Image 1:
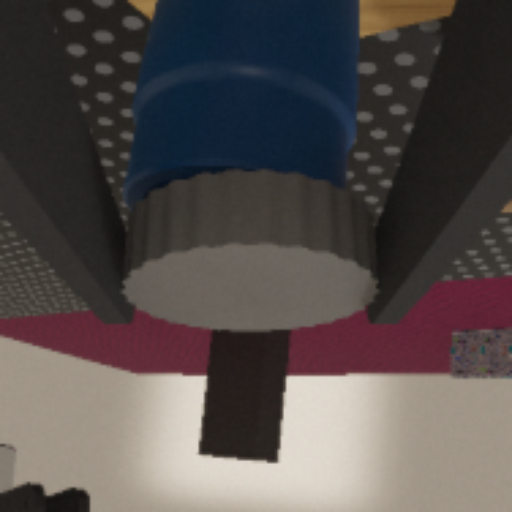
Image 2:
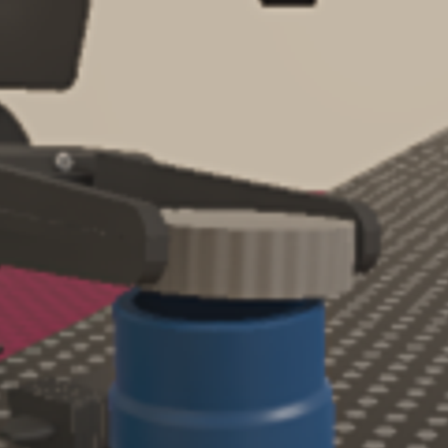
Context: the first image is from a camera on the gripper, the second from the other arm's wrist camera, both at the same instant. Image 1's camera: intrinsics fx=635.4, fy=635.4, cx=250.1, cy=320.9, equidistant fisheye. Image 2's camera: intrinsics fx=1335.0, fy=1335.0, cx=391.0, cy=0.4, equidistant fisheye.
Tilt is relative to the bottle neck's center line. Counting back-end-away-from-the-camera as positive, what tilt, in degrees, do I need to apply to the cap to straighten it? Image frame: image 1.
4 degrees

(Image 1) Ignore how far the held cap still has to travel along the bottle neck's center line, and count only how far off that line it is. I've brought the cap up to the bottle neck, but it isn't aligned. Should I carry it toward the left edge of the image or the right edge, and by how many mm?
The left edge, 3.9 mm

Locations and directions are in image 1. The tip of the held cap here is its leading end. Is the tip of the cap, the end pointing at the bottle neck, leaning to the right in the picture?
No

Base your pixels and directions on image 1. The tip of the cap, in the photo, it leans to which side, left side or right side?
left
